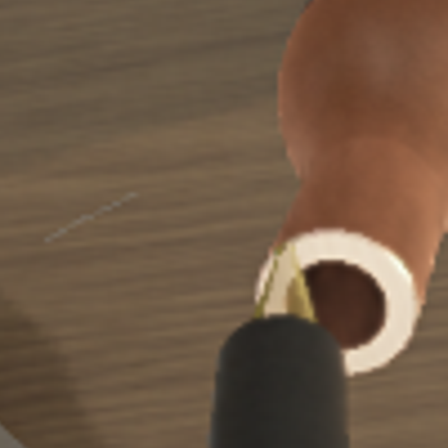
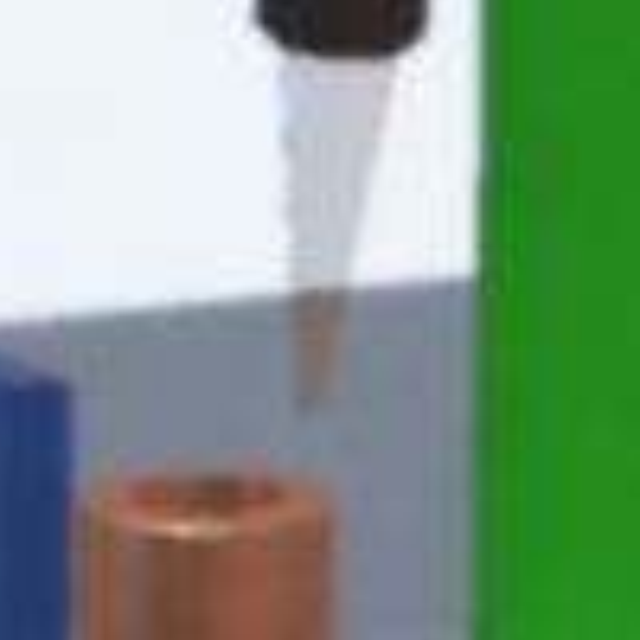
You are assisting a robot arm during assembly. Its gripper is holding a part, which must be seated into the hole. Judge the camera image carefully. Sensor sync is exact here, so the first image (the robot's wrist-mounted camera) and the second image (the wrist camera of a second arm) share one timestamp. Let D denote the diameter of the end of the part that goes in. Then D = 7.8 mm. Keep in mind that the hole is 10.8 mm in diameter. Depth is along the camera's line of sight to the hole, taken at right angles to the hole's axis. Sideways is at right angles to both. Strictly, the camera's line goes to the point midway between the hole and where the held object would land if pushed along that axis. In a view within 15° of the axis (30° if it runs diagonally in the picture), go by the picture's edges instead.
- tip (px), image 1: (286, 248)
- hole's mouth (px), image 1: (336, 306)
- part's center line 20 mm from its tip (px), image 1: (283, 338)
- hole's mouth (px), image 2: (203, 494)
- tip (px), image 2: (307, 412)
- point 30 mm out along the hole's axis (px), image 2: (201, 25)
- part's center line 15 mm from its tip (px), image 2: (325, 193)
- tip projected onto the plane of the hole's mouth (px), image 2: (307, 472)
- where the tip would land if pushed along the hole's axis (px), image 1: (294, 232)
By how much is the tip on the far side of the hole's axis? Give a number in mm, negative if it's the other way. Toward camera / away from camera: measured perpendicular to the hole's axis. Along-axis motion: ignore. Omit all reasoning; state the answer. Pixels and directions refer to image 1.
-6
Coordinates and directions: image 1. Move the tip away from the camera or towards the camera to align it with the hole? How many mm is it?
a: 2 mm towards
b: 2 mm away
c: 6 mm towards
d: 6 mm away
d
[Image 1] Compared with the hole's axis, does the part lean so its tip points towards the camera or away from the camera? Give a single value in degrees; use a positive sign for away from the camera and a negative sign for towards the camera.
5
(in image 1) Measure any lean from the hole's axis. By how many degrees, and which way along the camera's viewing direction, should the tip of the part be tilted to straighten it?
5° toward the camera
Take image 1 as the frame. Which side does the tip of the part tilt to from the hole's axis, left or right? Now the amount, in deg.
9° left
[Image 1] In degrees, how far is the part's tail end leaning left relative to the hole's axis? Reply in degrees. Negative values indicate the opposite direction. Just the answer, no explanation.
-9
